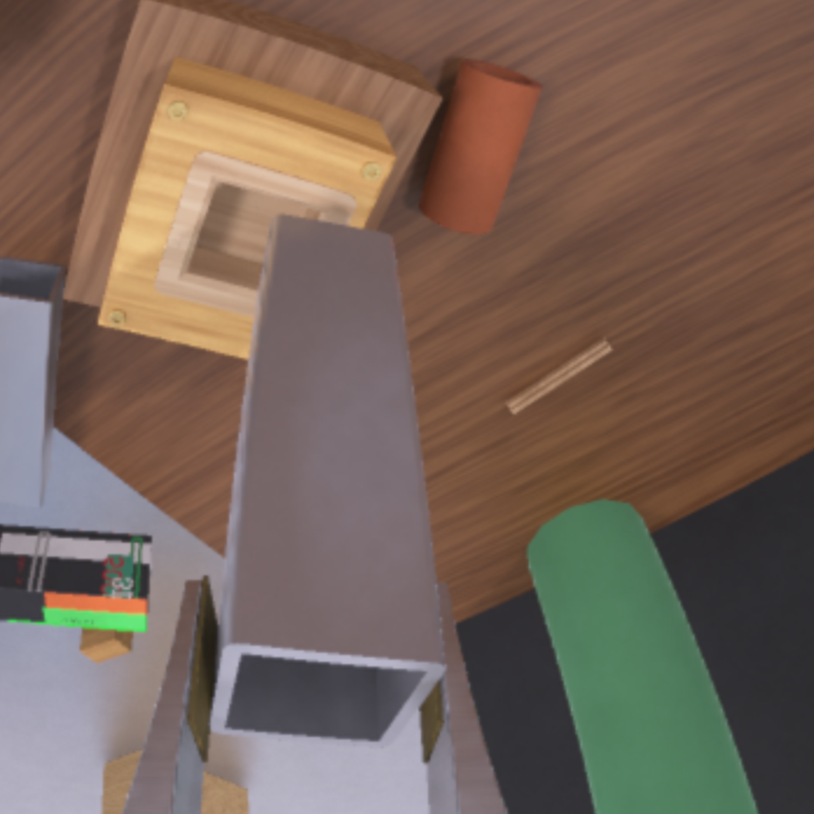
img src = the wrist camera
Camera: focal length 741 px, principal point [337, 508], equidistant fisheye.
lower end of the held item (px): [322, 274]
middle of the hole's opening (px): [252, 245]
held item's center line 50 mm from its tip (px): [320, 404]
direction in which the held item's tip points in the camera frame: [-0.01, -0.76, 0.65]
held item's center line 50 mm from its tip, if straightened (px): [344, 398]
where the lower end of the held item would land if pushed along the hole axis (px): [313, 229]
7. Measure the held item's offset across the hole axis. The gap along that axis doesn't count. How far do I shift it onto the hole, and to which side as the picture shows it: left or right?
18 mm to the left
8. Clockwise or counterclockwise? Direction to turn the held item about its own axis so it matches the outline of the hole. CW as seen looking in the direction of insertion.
clockwise
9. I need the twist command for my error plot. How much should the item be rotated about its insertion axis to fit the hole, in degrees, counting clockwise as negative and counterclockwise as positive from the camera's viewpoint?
-10.1°
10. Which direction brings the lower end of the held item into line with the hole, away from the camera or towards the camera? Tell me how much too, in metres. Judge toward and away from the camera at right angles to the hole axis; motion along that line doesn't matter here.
away, 0.003 m
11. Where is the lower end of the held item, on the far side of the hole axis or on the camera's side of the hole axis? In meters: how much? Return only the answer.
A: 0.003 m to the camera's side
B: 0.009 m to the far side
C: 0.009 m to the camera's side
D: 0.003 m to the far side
A
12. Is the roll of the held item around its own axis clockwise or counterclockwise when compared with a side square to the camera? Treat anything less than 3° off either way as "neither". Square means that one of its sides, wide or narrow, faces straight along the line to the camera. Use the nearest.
clockwise
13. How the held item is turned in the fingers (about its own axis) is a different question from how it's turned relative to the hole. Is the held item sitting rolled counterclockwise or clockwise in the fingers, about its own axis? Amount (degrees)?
clockwise, 10.8°
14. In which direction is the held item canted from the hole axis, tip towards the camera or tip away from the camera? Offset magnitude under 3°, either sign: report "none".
none
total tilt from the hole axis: 5.7°
